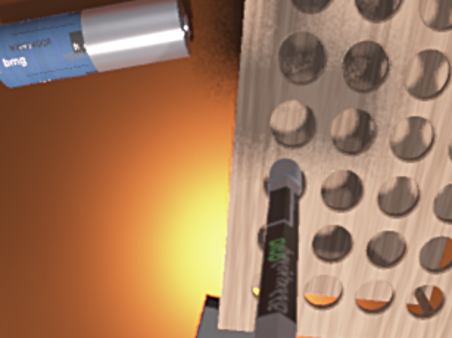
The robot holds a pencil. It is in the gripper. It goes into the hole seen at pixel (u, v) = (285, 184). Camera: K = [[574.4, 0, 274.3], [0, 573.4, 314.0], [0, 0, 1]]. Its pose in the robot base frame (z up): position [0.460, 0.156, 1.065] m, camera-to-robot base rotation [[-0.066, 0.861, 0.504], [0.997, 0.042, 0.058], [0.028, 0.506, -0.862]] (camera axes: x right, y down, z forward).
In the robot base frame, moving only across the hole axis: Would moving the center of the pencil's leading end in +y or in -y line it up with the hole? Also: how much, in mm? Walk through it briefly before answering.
Move right ≈ -0.8 mm, along [-0.21, 0.98, 0.00]
Move away from the camera ≈ 13.8 mm, along [0.98, 0.21, 0.00]
y: -0.8 × 0.98 + 13.8 × 0.21 = 2.1 mm
So: +y, 2.1 mm
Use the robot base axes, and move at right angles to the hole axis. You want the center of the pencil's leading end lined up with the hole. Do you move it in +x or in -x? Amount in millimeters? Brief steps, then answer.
Move right ≈ -0.8 mm, along [-0.21, 0.98, 0.00]
Move away from the camera ≈ 13.8 mm, along [0.98, 0.21, 0.00]
x: -0.8 × -0.21 + 13.8 × 0.98 = 13.7 mm
So: +x, 13.7 mm
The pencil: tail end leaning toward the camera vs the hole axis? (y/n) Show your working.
If it were straight, the pencil would be seen about 17° from end-on
It's seen about 25° from end-on
Its tail end leans 25 - 17 = 8° away from the camera, so its leading end points toward the camera
So: No
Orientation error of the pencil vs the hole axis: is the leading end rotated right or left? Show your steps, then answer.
Leading end at (285, 171)
50 mm back along its center line: (279, 261)
If it were straight, that would be at (295, 234)
The difference has a component of 19.6 px left
At about 4.26 px/mm, that's 19.6 / 4.26 = 4.6 mm
Its tail end leans asin(4.6 / 50) = 5° that way, so its leading end points right
So: Right
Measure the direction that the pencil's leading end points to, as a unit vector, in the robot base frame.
[-0.15, 0.06, -0.99]
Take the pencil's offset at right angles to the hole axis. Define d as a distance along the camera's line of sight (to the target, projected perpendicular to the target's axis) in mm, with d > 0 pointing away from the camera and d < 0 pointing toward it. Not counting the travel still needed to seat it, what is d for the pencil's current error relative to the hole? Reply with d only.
-13.8
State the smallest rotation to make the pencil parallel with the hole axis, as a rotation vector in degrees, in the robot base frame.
[-4, -8, 0]
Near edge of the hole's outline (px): (281, 163)
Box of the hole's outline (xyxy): [263, 163, 306, 205]
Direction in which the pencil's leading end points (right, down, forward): [0.04, -0.62, 0.78]
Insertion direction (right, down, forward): [-0.03, -0.51, 0.86]
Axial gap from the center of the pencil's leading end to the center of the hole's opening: 30.5 mm
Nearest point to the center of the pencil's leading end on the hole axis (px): (289, 214)
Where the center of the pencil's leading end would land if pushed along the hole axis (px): (281, 146)
